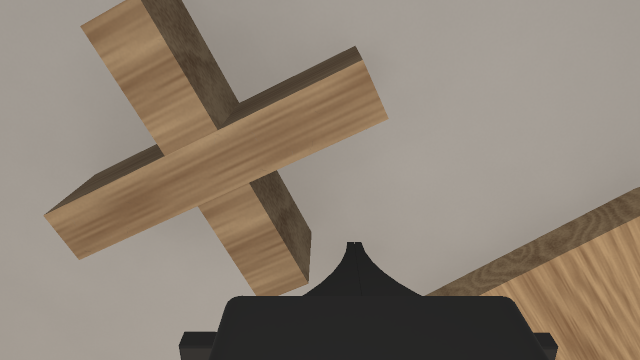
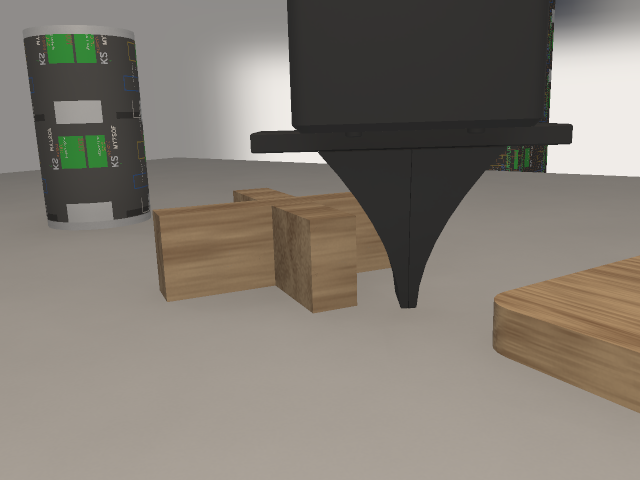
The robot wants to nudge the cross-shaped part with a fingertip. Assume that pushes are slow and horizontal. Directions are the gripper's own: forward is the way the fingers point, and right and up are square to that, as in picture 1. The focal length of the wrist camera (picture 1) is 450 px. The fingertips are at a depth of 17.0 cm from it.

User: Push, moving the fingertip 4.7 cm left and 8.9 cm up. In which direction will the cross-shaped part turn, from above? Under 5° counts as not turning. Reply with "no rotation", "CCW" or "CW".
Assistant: CCW
